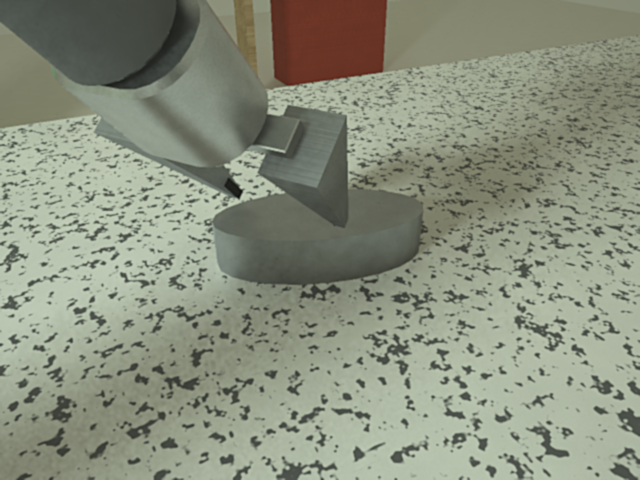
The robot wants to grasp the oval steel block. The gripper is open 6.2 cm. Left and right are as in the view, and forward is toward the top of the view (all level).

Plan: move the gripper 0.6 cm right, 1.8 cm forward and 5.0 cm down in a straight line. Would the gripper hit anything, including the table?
Yes.
